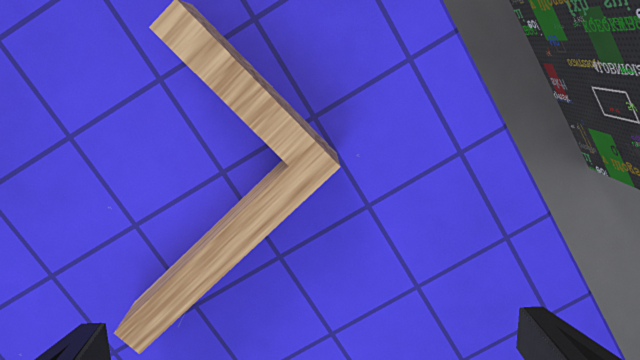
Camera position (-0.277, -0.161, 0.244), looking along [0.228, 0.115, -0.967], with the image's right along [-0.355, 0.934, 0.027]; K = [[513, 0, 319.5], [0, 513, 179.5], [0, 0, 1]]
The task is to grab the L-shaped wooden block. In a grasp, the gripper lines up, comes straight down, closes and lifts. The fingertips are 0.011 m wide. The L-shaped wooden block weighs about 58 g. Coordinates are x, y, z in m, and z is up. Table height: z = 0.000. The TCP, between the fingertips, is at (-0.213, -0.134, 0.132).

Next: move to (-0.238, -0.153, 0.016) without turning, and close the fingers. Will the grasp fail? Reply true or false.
false
